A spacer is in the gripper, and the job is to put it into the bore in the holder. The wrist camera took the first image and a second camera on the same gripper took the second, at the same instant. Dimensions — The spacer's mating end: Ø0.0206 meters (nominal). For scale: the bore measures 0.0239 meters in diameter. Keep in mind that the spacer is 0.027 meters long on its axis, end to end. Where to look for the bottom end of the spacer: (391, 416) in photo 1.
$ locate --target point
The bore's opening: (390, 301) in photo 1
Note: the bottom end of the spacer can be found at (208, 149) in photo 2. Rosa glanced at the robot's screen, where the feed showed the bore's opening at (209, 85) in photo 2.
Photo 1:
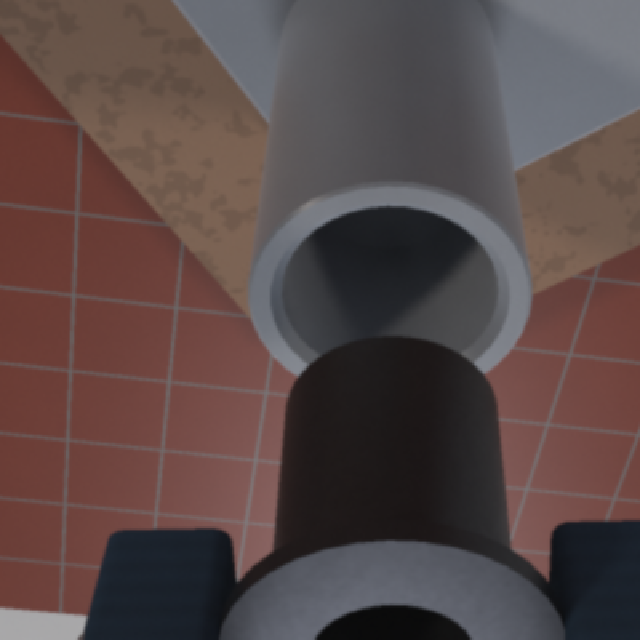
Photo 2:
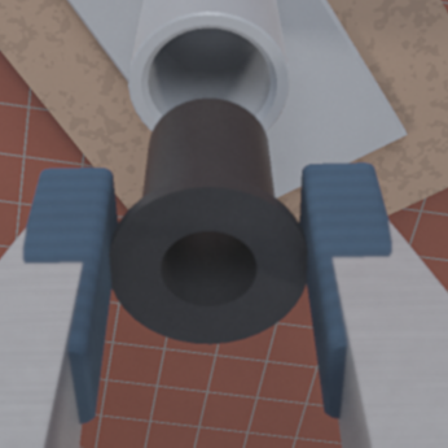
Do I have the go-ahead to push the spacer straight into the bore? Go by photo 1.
Yes. It's lined up and straight, so guide it straight in.
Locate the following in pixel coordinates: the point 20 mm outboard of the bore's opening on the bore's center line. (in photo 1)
(391, 433)
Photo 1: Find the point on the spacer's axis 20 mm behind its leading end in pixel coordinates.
(392, 586)
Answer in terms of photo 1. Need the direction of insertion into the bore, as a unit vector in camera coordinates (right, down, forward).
[-0.02, -0.55, 0.83]
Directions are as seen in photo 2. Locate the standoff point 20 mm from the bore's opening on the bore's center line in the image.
(208, 149)
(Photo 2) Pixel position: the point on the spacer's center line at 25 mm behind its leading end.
(208, 259)
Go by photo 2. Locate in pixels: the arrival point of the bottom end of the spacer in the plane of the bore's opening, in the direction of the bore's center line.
(209, 90)
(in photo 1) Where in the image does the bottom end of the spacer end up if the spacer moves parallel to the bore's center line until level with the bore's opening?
(390, 293)
